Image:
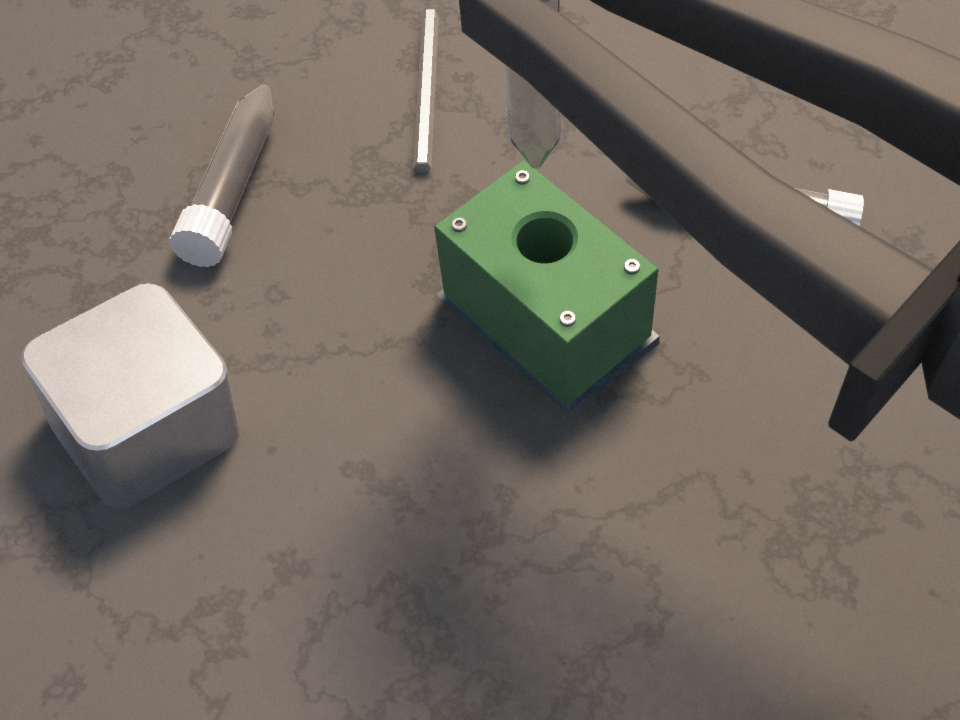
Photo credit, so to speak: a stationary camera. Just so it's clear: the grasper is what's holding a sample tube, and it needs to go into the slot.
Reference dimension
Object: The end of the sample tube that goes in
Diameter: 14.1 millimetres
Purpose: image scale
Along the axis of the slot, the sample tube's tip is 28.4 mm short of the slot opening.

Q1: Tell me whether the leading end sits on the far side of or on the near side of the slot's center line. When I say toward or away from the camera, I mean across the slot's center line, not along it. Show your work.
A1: Leading end at (536, 163), slot at (544, 237)
Gap along the axis ≈ 28.4 mm
Pushed straight in, it lands at (538, 224)
Its miss has a component of 12.9 px to the far side
Scale that way ≈ 2.67 px/mm
Offset = 12.9 / 2.67 = 4.8 mm
=> Far side

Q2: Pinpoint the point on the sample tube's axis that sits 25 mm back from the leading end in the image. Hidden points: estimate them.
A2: (534, 102)

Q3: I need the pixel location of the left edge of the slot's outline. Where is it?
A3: (516, 238)

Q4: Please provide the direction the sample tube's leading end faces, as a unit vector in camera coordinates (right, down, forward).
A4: [0.06, 0.52, 0.85]

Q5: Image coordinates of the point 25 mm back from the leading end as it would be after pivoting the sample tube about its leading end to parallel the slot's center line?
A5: (534, 102)

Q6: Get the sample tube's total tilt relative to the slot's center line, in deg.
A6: 0°
